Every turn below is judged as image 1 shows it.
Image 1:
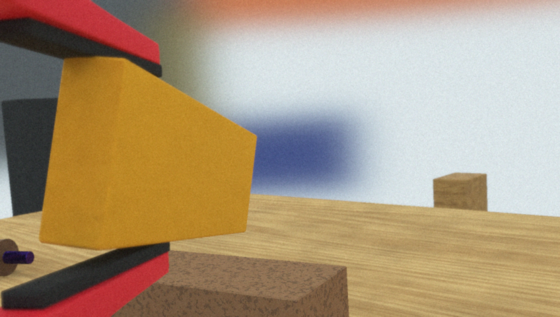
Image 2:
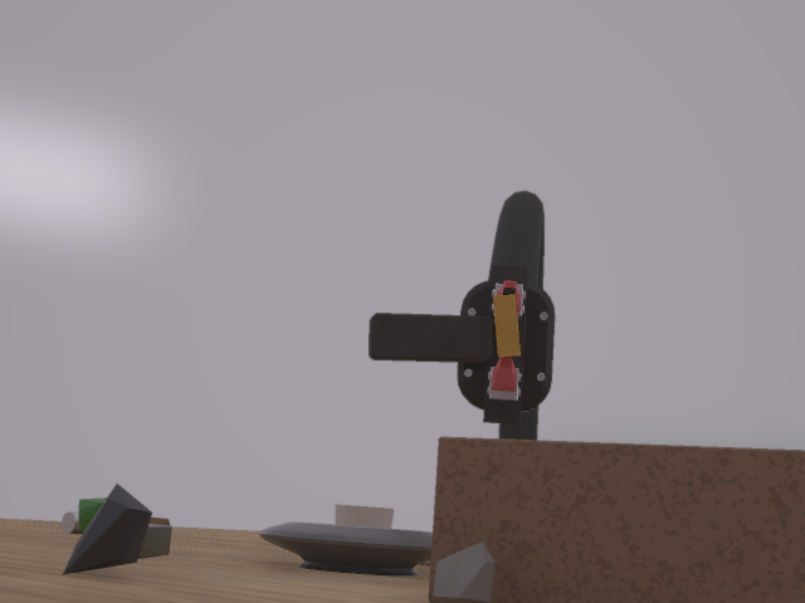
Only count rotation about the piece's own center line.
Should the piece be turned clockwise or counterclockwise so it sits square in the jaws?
counterclockwise
